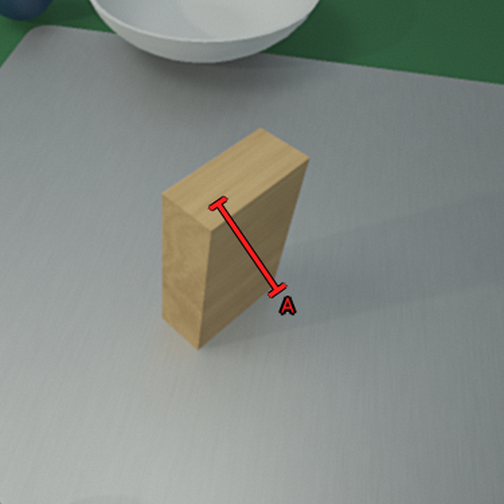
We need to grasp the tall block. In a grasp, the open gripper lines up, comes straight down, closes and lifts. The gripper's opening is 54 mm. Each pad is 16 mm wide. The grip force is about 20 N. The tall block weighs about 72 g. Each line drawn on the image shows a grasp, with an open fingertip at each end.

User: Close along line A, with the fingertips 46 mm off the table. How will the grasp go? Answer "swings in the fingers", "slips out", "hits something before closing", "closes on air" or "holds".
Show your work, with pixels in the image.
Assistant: Open fingertips: (217, 203) and (277, 290)
Way in: clear.
The fingers overlap it by 41 mm from their tips.
Width at the pads: 29 mm
Once gripped, the pads press on it head-on.
Weight: about 72 g
Center of mass: (226, 248), 8 mm horizontally from the middle of where it's gripped
The pads can hold that.
Answer: holds
